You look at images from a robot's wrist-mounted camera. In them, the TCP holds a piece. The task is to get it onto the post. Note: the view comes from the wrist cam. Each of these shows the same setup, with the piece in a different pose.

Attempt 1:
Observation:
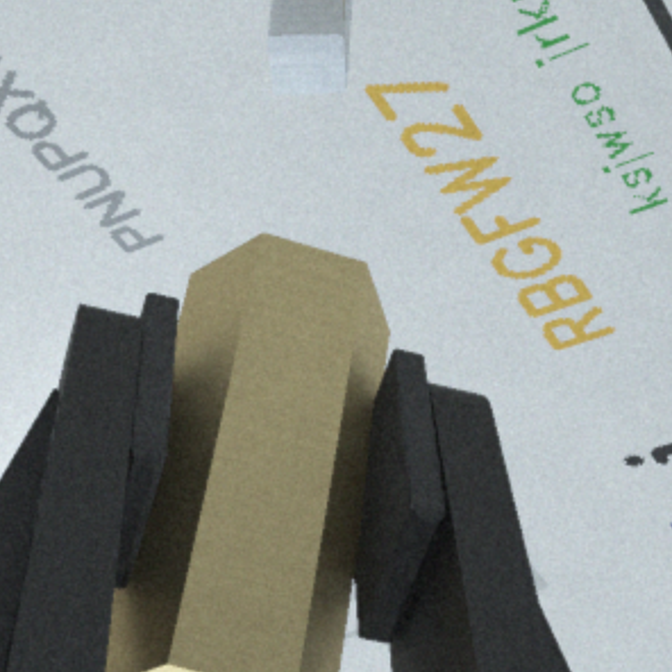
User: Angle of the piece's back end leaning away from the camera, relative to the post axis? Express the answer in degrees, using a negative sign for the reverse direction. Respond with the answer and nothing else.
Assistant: 3.0

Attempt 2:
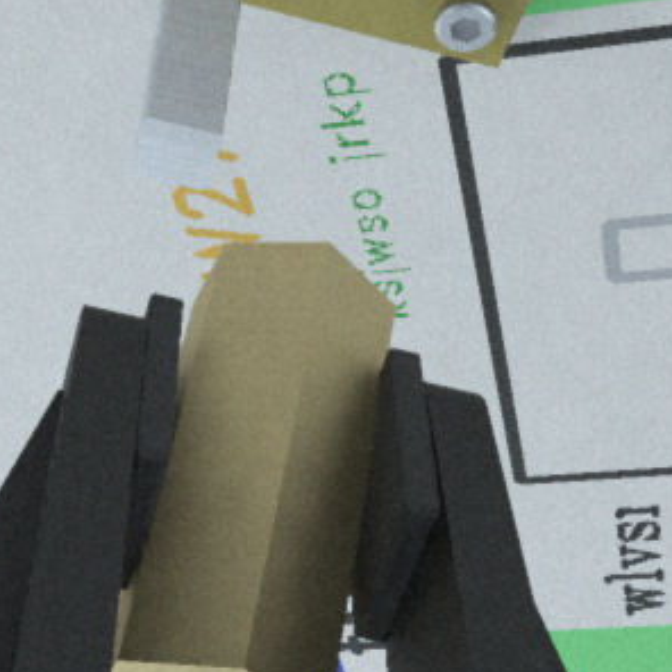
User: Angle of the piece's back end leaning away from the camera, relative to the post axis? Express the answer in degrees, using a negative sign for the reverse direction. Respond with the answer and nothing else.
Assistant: 1.8

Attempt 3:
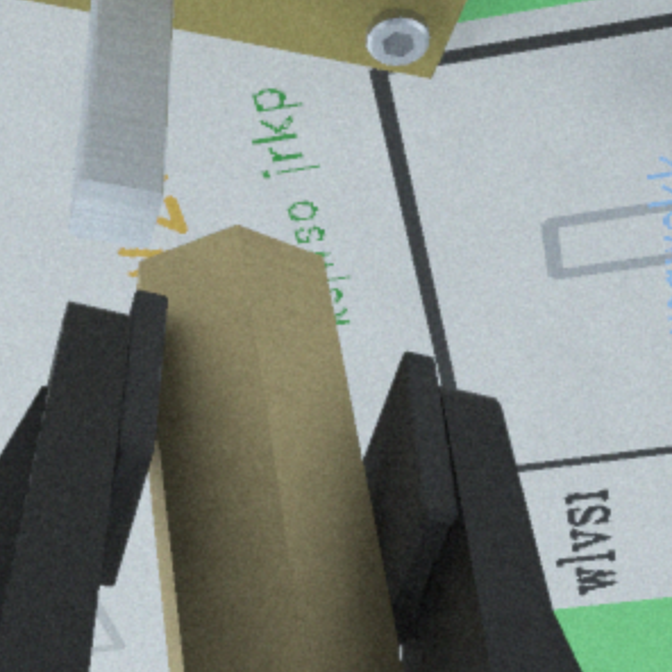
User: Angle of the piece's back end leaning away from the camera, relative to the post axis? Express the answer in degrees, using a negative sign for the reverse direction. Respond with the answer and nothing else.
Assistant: 2.7

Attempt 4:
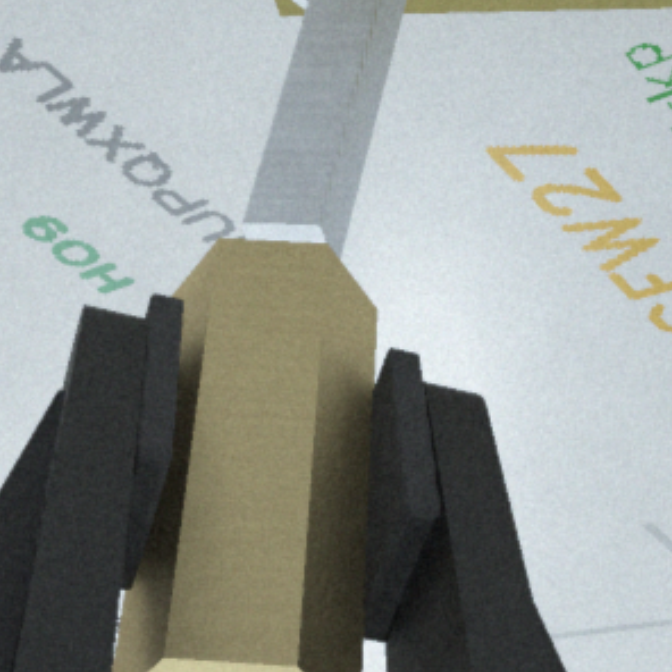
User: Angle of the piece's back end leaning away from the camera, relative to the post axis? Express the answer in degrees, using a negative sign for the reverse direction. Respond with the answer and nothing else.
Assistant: -9.3

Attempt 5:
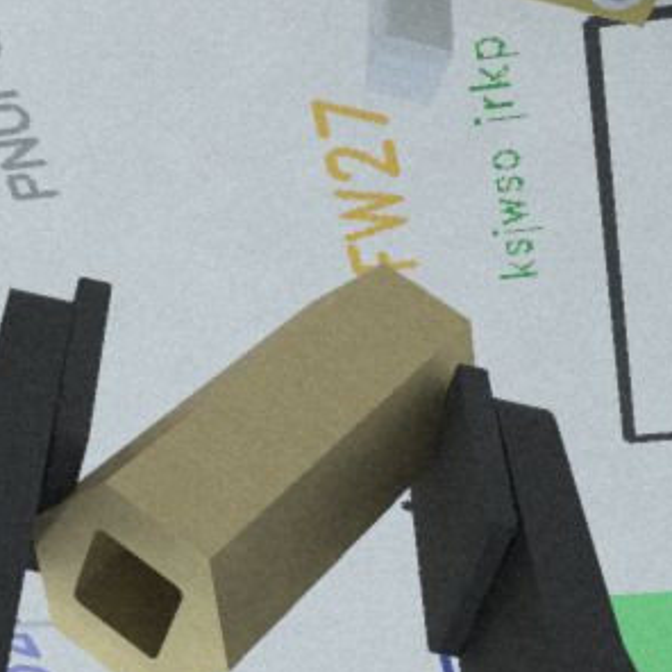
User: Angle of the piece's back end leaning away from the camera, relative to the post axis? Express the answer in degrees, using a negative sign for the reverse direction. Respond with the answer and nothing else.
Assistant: -18.9

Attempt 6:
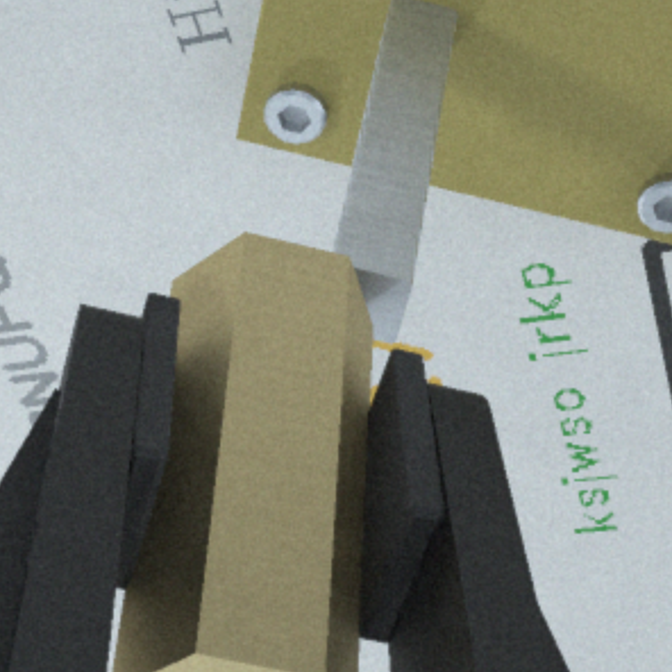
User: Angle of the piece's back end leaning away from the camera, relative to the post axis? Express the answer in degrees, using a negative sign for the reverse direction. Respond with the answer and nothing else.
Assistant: 8.5

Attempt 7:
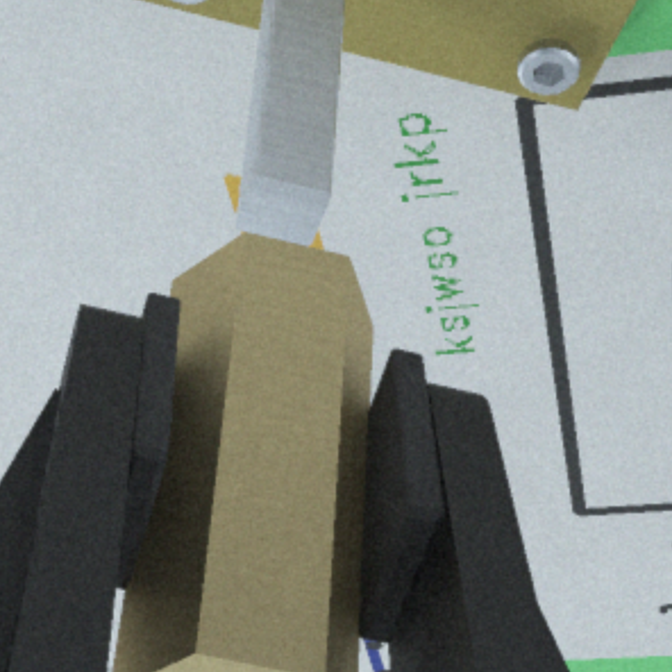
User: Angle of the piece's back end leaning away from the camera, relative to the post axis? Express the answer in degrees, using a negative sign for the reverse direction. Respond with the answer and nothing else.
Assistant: 0.0

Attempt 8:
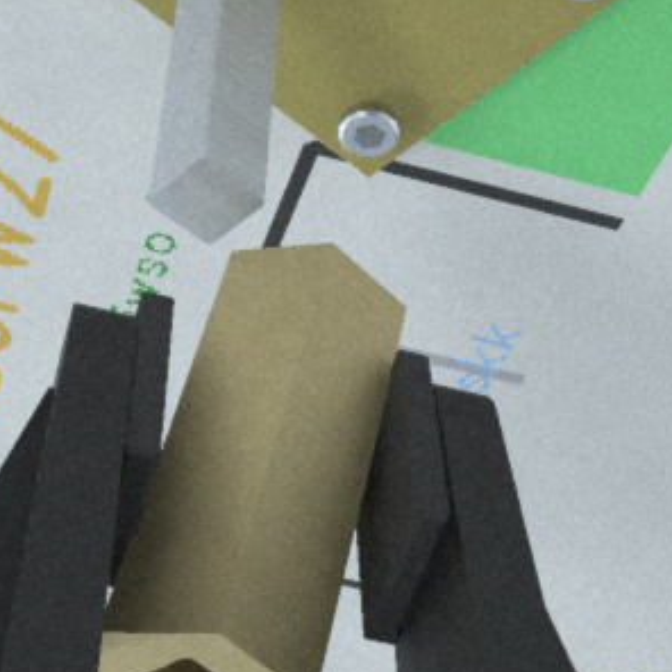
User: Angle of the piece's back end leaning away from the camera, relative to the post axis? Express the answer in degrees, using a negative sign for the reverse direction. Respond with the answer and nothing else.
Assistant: -1.9
